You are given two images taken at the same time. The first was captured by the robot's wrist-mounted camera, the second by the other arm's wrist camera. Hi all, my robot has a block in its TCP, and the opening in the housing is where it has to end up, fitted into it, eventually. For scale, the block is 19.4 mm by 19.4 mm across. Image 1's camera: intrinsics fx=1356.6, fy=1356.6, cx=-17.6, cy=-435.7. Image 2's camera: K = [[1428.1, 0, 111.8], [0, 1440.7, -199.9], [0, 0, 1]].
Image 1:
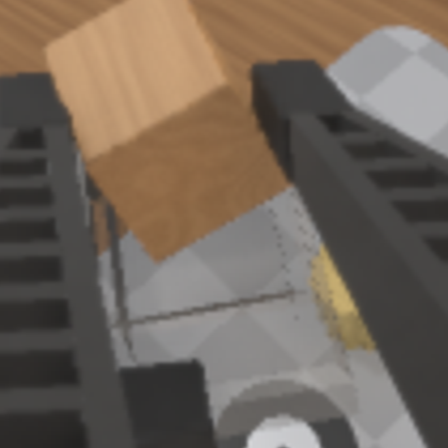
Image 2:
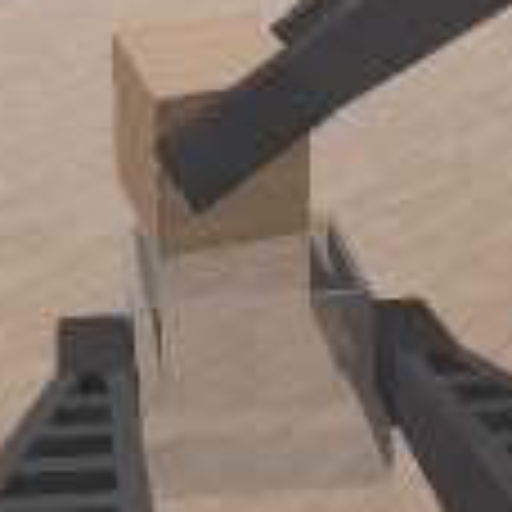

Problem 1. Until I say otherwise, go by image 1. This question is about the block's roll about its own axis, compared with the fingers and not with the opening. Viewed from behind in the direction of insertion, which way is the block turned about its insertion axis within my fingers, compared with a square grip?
Anticlockwise
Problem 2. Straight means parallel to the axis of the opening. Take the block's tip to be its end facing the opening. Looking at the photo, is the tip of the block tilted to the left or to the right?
To the right.
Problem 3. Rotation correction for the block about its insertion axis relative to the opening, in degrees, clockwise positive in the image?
+12
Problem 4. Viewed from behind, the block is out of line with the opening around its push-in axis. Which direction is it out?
Counterclockwise
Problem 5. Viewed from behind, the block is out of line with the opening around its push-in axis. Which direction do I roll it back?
Clockwise
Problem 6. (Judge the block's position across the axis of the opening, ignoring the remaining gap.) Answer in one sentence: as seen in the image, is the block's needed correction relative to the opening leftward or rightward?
Its needed correction is leftward.
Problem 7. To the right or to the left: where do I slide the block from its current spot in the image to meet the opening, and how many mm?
To the left, 3 mm
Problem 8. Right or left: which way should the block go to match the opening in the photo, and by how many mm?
Left, 3 mm
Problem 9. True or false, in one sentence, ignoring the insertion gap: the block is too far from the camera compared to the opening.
True, it is too far from the camera.
